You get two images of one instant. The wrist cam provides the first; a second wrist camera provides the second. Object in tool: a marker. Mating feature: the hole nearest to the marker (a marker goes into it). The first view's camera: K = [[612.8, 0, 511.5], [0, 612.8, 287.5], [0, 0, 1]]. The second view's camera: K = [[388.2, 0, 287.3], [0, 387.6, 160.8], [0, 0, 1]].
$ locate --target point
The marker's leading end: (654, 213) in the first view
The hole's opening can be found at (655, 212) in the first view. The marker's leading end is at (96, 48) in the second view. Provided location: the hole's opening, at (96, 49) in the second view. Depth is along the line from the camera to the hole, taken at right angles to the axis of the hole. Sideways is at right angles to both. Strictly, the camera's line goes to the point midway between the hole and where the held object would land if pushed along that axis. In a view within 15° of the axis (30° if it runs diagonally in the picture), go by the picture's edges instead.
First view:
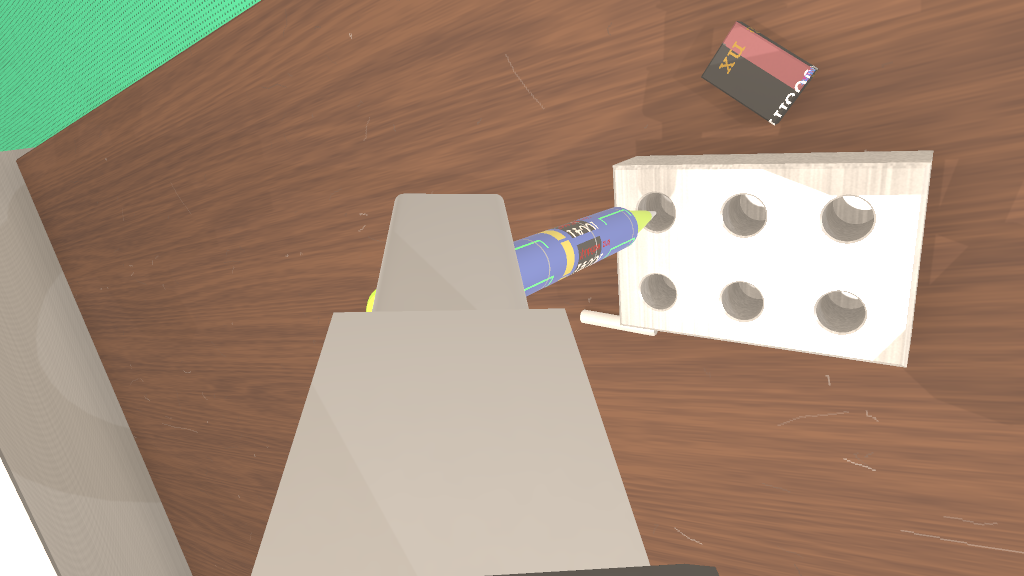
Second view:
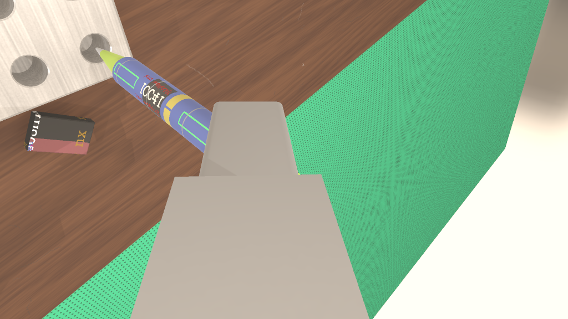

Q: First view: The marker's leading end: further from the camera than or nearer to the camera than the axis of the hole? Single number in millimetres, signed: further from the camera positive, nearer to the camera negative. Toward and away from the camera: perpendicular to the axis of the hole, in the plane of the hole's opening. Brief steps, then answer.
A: The first view: leading end at (654, 213), hole at (655, 212)
The second view: leading end at (96, 48), hole at (96, 49)
Let g be the gap along the axis, d the offset away from the first view's camera, and s the offset downward in the first view
s ≈ -0.1 mm
In the first view it looks 0.4 mm out along the axis: 0.43 g + 0.9 d = 0.4
In the second view it looks -0.3 mm across the axis (down is positive): -0.99 d - 0.13 s = -0.3
Solving: g = 0.3 mm, d = 0.3 mm
Answer: 0.3
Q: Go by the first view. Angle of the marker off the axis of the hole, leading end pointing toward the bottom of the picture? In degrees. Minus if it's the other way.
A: 3
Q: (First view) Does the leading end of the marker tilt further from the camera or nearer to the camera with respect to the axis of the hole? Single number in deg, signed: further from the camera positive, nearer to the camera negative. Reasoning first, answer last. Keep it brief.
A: If it were straight, the marker would be seen about 25° from end-on
It's seen about 23° from end-on
Its rear end leans 25 - 23 = 2° nearer to the camera, so its leading end points further from the camera
Answer: 2
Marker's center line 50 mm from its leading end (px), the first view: (600, 235)
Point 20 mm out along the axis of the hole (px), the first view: (635, 224)
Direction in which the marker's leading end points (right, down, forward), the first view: [0.55, -0.25, 0.80]
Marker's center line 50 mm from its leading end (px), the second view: (142, 82)
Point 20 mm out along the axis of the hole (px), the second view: (112, 58)
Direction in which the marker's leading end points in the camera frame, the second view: [-0.69, -0.48, 0.54]
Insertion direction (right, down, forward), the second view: [-0.70, -0.41, 0.58]
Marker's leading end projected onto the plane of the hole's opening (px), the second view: (96, 48)
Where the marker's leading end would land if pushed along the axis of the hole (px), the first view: (654, 212)
